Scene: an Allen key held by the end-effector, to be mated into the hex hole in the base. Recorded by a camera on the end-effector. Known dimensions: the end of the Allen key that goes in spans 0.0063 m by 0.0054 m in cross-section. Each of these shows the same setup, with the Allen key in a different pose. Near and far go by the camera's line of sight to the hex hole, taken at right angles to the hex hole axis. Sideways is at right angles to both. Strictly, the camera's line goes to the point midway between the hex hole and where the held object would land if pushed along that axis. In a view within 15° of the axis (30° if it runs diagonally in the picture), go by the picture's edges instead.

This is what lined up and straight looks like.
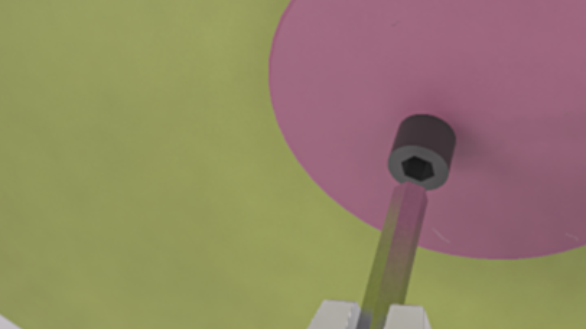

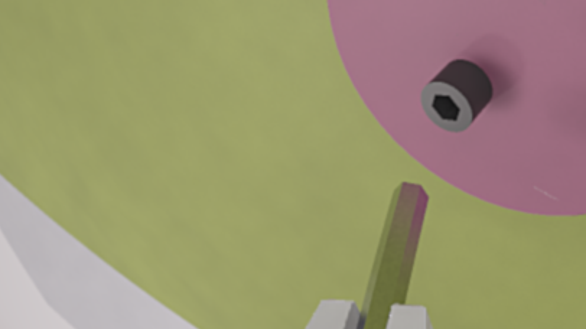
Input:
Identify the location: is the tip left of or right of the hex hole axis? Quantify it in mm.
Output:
Right, 5 mm

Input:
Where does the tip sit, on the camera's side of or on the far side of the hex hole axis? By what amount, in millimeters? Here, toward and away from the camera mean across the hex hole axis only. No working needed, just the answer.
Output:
Far side, 2 mm

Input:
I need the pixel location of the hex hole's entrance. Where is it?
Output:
[445, 107]

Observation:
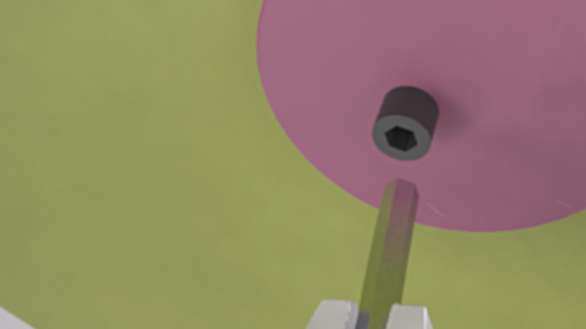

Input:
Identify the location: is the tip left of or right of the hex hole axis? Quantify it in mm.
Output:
Right, 3 mm

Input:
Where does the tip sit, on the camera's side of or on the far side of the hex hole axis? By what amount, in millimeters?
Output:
0 mm

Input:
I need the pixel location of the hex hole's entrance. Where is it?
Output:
[401, 138]

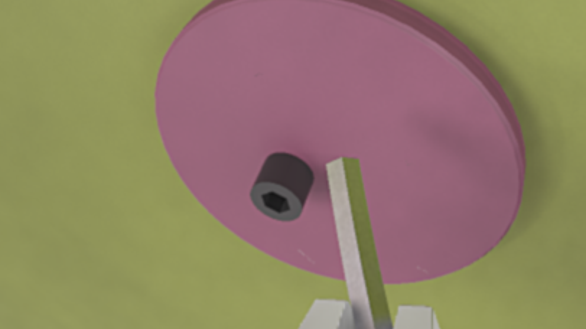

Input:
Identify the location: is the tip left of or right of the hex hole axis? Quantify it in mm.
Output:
Right, 9 mm

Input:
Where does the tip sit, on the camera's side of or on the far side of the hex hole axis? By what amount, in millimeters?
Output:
Camera's side, 27 mm

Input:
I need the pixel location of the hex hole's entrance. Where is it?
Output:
[275, 202]
